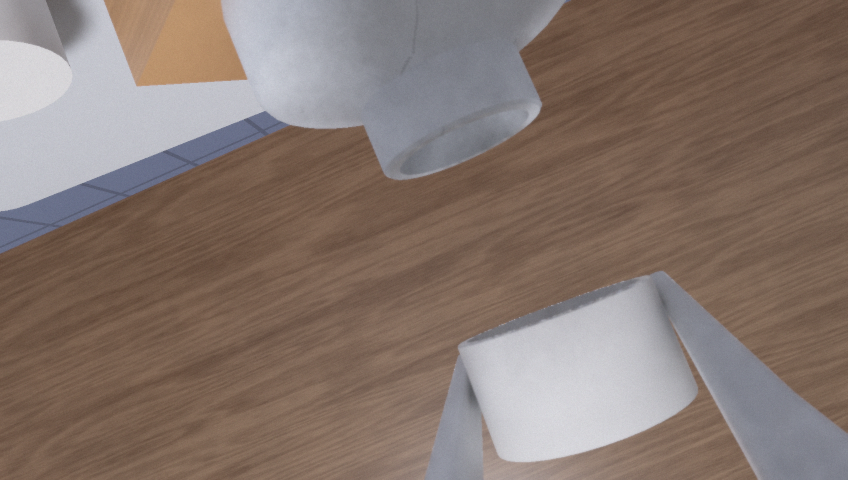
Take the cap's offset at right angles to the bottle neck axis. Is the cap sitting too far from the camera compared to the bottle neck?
Yes
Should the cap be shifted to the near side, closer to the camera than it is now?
Yes
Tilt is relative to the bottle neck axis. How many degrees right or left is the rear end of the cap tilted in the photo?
2° left.
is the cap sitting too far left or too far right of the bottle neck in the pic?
too far right
